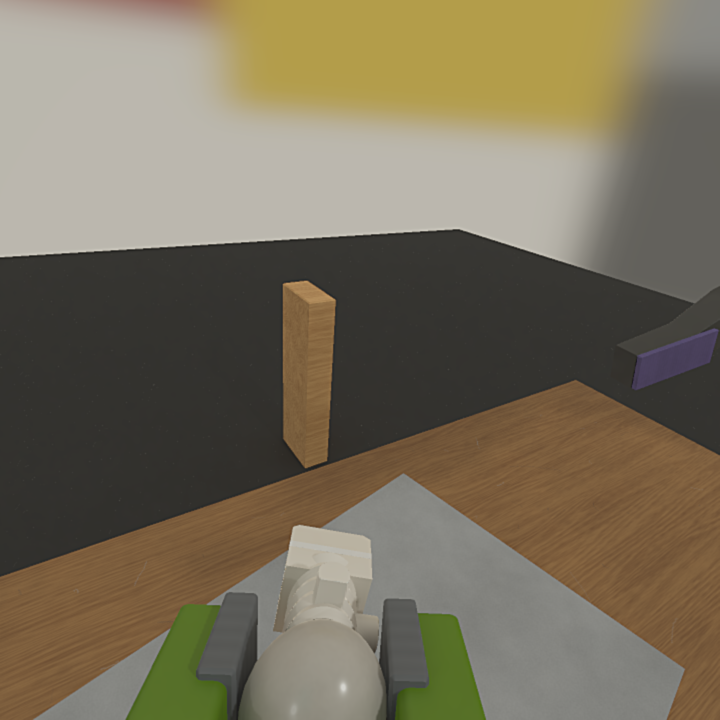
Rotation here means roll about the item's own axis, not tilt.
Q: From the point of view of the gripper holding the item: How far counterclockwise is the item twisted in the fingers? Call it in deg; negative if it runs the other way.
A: -9

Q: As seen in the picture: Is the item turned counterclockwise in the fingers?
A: no

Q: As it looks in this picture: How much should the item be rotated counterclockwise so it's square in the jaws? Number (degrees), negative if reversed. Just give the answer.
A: 9

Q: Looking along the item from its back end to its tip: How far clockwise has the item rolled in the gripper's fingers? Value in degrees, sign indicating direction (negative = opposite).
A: 9

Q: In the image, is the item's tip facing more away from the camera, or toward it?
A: away
